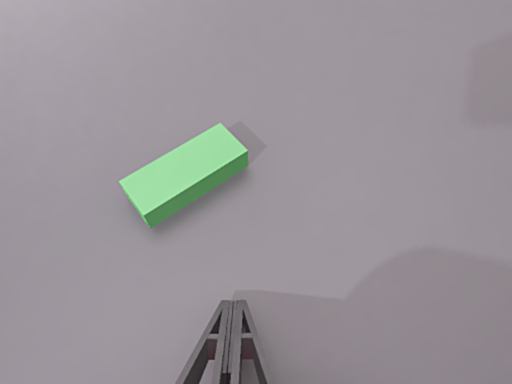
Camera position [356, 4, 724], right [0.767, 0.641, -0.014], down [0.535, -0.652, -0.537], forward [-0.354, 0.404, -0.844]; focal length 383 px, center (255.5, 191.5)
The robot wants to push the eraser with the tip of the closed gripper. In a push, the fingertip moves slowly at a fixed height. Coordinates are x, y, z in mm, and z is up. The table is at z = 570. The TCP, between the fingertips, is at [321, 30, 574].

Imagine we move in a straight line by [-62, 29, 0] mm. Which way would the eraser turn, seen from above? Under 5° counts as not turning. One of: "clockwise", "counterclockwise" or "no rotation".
clockwise
